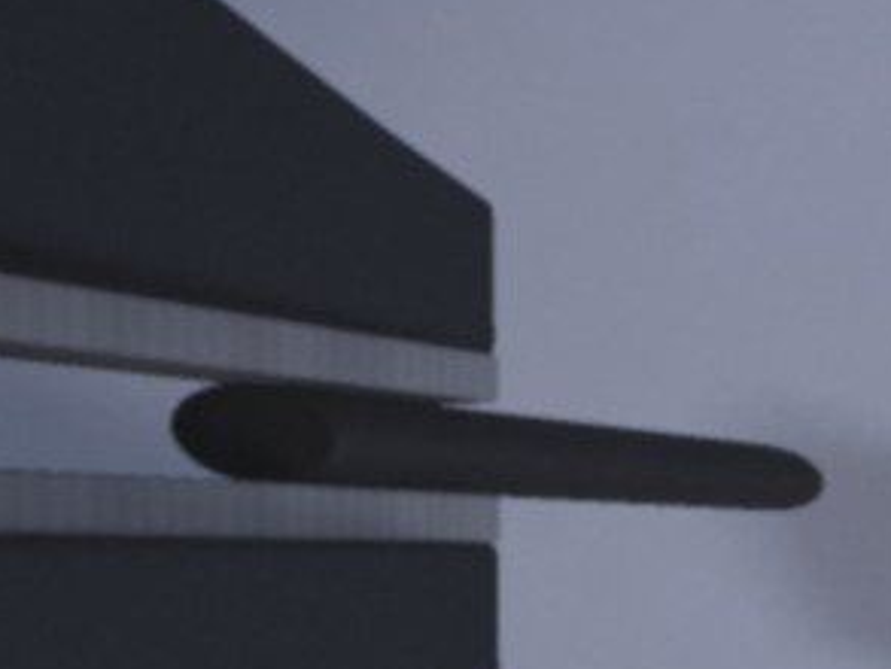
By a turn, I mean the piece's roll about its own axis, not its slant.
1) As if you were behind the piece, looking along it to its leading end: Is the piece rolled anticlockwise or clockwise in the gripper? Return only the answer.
Clockwise

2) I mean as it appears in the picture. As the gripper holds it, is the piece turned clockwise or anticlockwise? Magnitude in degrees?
Clockwise, 8°
